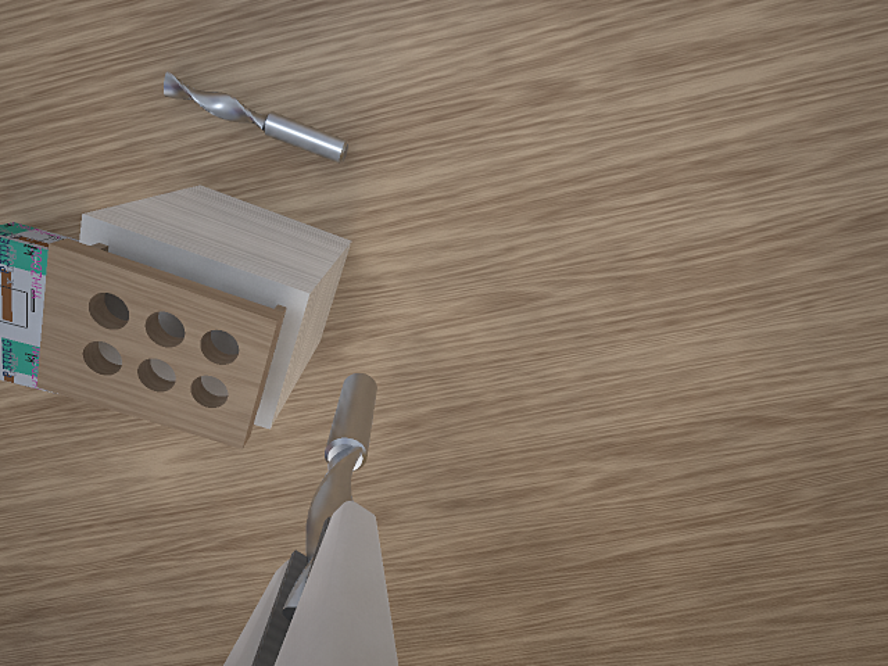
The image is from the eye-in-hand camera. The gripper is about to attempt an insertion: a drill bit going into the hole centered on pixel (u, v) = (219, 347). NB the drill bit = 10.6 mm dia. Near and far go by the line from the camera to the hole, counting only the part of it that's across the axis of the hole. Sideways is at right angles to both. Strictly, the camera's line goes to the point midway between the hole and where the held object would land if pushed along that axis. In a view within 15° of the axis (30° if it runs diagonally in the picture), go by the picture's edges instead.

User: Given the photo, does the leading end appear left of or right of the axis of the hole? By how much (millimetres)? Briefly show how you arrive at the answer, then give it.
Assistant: Leading end at (360, 386), hole at (219, 347)
Gap along the axis ≈ 1.4 mm
Pushed straight in, it lands at (361, 384)
Its miss has a component of 139.2 px right
Scale that way ≈ 3.32 px/mm
Offset = 139.2 / 3.32 = 41.9 mm
=> right, 41.9 mm

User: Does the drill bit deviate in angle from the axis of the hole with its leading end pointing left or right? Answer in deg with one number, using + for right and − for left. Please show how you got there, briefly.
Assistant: Leading end at (360, 386)
50 mm back along its center line: (336, 500)
If it were straight, that would be at (325, 495)
The difference has a component of 11.9 px right
At about 4.47 px/mm, that's 11.9 / 4.47 = 2.7 mm
Its tail end leans asin(2.7 / 50) = 3° that way, so its leading end points left
=> -3

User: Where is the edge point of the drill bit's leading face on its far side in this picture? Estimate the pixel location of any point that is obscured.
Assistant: (353, 396)

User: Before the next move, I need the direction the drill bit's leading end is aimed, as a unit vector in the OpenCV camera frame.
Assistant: [-0.05, -0.41, 0.91]

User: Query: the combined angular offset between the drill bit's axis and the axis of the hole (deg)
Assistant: 3°
